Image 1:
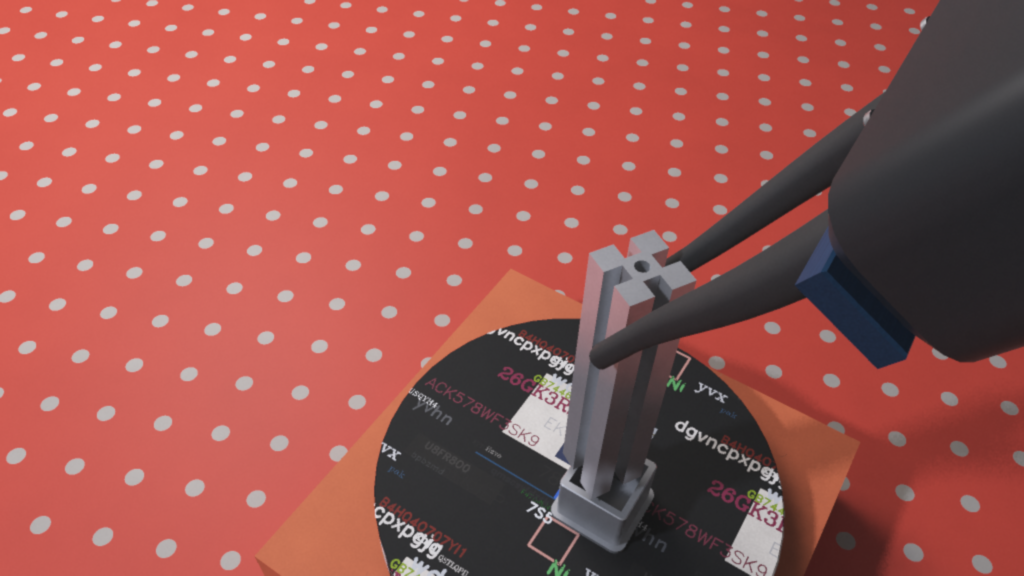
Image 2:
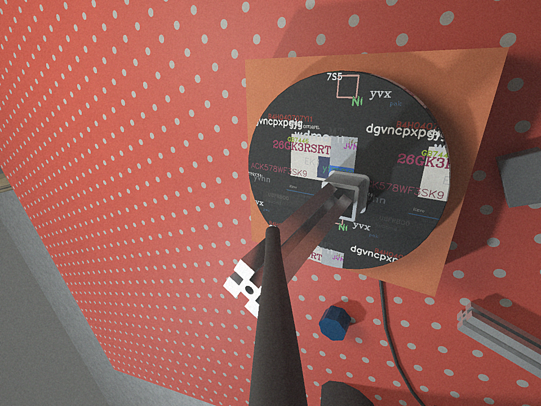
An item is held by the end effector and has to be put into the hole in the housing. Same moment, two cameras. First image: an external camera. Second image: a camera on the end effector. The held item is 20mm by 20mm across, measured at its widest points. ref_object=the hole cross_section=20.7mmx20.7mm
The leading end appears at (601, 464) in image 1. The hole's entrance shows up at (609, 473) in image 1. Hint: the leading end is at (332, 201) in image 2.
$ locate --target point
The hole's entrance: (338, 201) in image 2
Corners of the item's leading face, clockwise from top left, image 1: (562, 452), (611, 431), (640, 476), (591, 499)
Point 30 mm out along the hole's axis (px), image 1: (619, 428)
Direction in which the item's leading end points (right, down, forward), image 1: [-0.03, 0.66, 0.76]
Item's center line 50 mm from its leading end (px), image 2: (302, 233)
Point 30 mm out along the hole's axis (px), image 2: (323, 218)
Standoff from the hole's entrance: 2.9 mm
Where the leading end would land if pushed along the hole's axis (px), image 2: (333, 200)
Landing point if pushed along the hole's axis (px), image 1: (600, 468)

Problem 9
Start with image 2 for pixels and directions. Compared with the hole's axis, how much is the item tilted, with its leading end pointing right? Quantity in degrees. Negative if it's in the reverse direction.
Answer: 0.0

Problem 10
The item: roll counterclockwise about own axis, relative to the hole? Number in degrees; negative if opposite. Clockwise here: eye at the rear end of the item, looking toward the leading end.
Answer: -30.4

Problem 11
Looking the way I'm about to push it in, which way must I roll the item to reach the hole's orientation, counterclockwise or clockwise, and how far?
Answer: Counterclockwise, 30.4°.

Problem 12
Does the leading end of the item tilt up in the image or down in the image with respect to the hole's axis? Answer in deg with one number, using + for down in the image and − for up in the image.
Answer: 0.0

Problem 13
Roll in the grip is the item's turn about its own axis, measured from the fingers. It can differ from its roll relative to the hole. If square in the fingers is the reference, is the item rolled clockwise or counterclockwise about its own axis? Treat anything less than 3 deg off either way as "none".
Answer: Clockwise

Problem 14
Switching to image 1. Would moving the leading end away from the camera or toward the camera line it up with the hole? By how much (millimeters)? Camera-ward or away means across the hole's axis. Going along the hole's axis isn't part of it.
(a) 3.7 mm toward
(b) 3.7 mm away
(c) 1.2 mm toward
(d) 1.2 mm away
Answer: c

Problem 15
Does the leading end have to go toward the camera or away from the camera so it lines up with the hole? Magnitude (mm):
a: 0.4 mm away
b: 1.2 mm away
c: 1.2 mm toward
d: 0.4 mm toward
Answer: c
